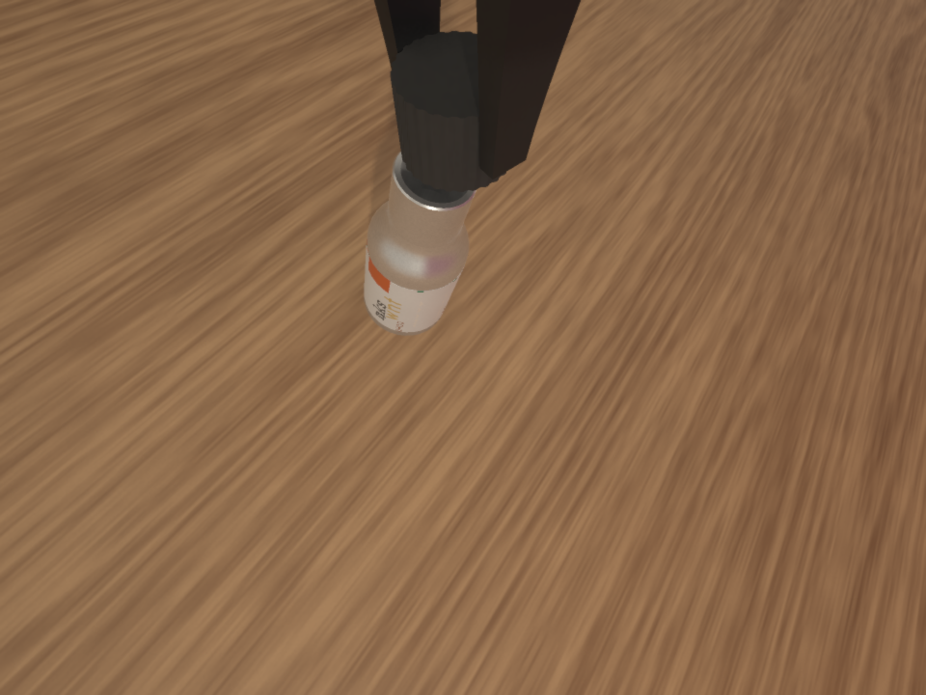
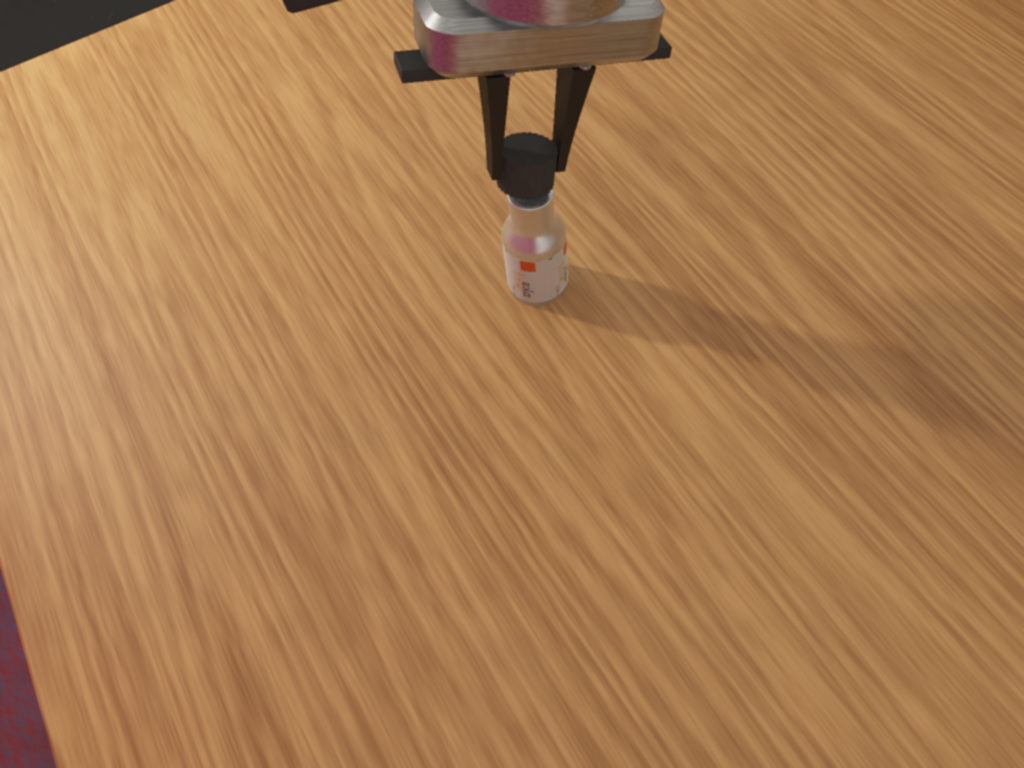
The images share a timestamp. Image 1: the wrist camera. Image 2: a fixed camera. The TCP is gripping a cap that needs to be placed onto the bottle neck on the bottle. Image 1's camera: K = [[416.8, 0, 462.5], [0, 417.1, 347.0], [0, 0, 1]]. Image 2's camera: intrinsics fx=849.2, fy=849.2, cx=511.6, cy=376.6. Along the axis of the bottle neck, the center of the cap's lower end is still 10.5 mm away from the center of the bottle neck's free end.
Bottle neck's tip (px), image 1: (436, 174)
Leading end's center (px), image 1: (457, 149)
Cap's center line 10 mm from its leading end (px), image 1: (458, 113)
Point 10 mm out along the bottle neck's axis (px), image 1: (443, 145)
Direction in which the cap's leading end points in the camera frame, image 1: [-0.02, 0.41, 0.91]
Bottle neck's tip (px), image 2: (530, 192)
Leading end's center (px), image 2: (525, 182)
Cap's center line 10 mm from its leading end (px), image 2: (526, 165)
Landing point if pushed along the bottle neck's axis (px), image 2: (526, 196)
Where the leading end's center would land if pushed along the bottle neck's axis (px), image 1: (449, 178)
